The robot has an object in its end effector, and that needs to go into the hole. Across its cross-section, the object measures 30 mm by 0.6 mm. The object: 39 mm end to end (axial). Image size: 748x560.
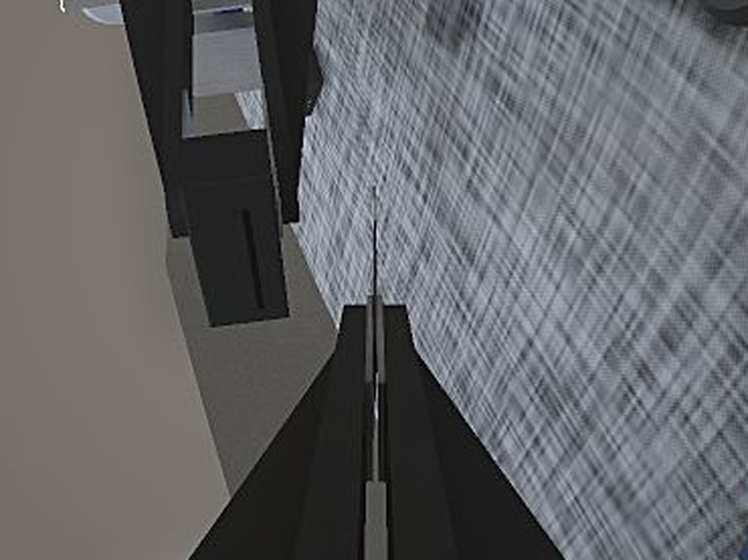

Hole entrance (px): (254, 263)
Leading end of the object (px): (373, 241)
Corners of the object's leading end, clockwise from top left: (373, 189), (376, 189), (373, 287), (371, 287)
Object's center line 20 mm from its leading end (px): (374, 312)
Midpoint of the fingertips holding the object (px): (374, 334)
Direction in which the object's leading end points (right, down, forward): [0.02, -0.66, 0.75]
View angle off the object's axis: 43.4 deg
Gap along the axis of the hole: 2 mm
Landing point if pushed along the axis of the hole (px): (371, 234)
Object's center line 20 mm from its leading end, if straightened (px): (392, 312)
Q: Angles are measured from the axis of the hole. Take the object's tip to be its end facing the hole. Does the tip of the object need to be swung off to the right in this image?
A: No.
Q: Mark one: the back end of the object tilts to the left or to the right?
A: left
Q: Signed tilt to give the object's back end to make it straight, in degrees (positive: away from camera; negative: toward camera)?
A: +2.1°
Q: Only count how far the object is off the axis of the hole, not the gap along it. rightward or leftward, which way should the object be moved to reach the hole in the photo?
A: leftward
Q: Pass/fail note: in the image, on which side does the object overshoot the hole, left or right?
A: Right
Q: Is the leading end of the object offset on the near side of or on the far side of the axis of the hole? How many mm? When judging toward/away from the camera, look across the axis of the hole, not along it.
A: Near side, 2 mm
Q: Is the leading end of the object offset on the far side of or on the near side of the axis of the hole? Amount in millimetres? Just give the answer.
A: Near side, 2 mm
